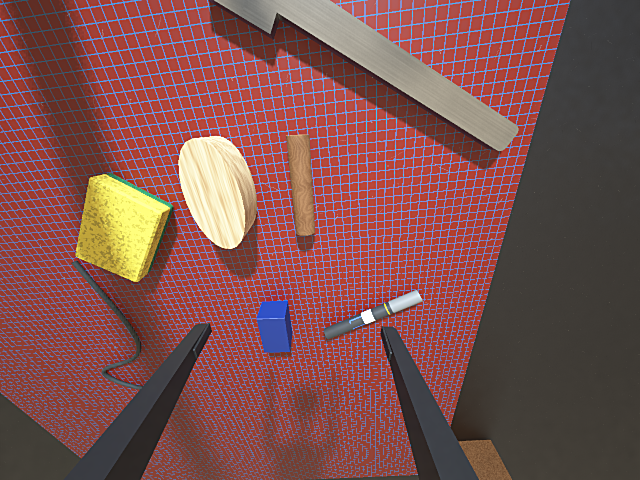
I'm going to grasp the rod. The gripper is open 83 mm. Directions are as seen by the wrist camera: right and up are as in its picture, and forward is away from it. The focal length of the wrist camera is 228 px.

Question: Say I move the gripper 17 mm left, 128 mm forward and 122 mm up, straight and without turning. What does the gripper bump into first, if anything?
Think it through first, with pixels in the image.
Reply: Path of the gripper's tip: (296, 328) to (292, 164)
Height above the table: 163 mm to -7 mm
After 124 mm, a finger hits the oval wooden block at (240, 193).
Answer: The oval wooden block
